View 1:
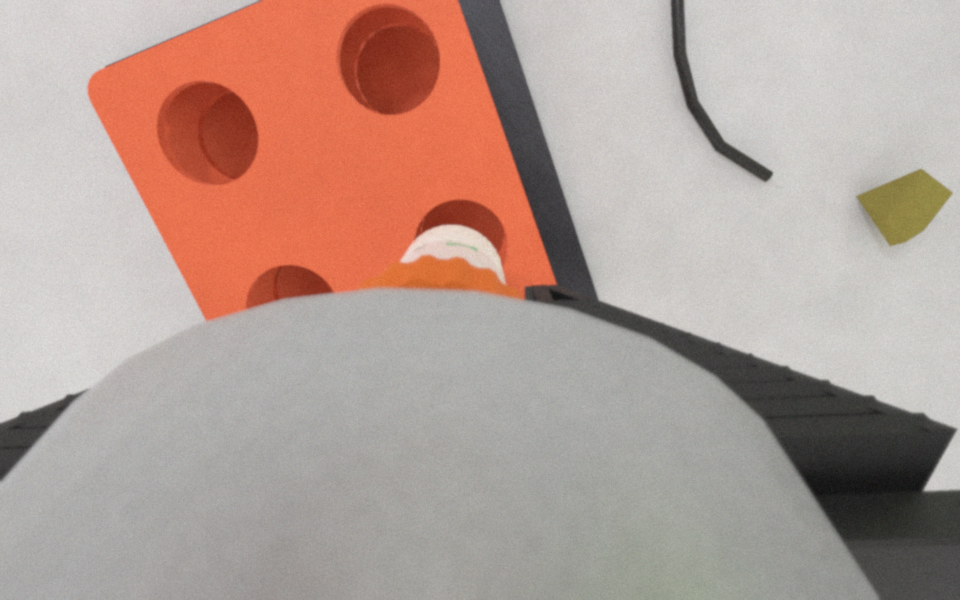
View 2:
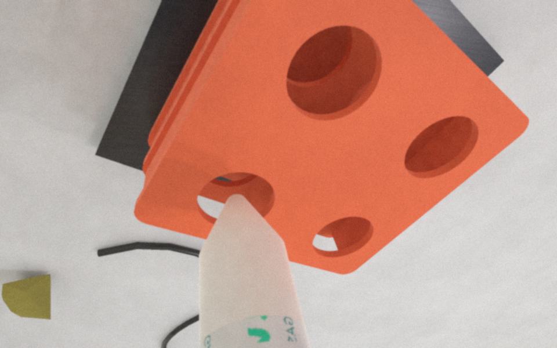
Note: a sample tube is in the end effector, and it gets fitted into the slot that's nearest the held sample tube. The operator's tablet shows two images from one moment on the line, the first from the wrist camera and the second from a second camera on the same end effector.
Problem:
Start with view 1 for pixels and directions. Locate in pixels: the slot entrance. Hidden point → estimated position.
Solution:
(460, 247)
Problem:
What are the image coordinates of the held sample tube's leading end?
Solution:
(454, 258)
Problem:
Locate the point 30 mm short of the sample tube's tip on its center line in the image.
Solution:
(450, 283)
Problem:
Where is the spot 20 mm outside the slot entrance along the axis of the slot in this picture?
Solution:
(458, 261)
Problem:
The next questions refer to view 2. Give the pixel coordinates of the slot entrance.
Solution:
(236, 202)
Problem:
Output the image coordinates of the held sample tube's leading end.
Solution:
(236, 200)
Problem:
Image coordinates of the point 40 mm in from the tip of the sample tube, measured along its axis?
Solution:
(251, 319)
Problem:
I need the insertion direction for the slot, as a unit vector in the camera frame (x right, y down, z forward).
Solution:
[-0.19, -0.64, 0.74]
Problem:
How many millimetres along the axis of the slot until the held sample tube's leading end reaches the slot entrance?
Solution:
2 mm
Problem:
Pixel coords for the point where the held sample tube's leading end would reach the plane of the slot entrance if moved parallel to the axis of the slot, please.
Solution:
(235, 195)
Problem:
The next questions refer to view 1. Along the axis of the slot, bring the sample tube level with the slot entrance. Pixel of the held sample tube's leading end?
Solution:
(455, 256)
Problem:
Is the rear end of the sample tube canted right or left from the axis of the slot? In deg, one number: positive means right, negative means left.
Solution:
0.0
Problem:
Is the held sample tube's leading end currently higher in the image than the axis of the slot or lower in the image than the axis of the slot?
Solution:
lower
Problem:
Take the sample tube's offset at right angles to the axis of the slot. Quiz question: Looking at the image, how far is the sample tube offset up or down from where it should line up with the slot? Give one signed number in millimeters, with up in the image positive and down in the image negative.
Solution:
-3 mm
